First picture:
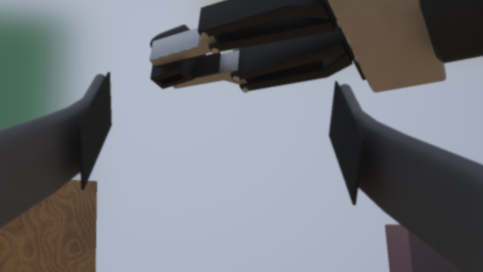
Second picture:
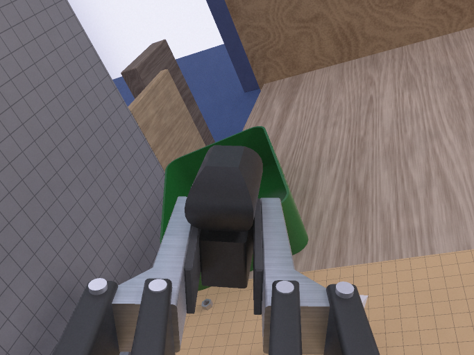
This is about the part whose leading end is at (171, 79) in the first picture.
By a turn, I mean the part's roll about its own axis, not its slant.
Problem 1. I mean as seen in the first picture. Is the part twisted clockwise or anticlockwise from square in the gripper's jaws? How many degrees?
6° anticlockwise
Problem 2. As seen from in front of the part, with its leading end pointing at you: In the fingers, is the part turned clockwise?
no
